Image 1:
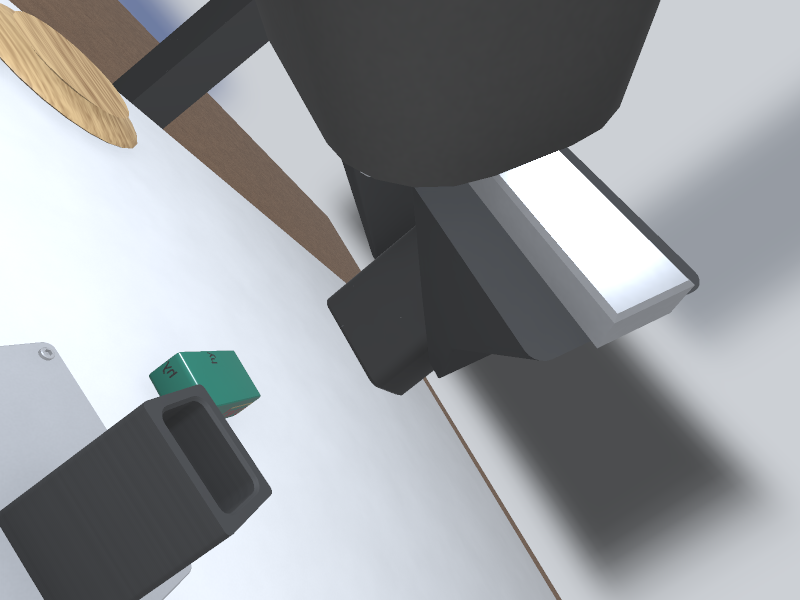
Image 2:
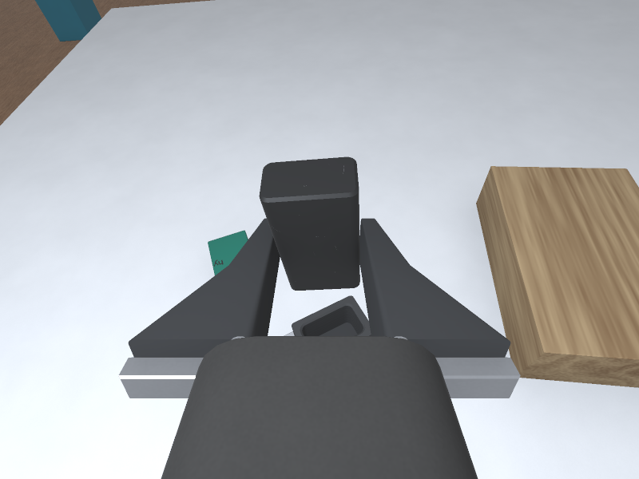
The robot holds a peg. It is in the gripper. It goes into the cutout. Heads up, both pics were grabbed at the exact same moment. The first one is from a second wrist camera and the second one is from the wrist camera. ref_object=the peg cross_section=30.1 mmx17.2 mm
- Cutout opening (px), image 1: [213, 451]
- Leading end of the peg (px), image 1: [361, 348]
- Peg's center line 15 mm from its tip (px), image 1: [405, 313]
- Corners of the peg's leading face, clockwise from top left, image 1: [324, 301], [353, 319], [399, 395], [372, 385]
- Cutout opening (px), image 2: [332, 328]
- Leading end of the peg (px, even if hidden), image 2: [325, 273]
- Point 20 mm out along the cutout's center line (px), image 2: [331, 311]
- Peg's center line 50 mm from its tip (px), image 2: [311, 196]
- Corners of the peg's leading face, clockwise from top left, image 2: [294, 259], [356, 256], [358, 287], [292, 290]
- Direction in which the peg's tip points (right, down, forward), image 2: [0.10, 0.58, 0.81]
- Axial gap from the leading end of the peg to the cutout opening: 48 mm
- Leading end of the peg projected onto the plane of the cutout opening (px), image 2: [329, 320]
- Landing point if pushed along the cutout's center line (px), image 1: [224, 448]

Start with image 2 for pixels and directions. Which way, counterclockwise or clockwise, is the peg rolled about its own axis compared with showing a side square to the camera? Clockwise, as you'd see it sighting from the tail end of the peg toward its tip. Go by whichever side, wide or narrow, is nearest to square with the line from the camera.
Clockwise

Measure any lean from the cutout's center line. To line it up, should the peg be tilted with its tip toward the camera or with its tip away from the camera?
Tilt it 3° with its tip toward the camera.

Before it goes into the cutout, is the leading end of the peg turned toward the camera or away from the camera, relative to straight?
away

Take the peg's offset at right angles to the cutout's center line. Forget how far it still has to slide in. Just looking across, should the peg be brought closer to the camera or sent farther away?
closer

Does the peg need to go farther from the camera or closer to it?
Closer to the camera, by 4 mm.

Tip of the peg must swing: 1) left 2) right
1

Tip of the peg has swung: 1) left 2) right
2

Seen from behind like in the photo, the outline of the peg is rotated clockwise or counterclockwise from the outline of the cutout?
clockwise

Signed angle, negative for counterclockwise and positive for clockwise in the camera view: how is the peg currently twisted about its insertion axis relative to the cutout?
27°
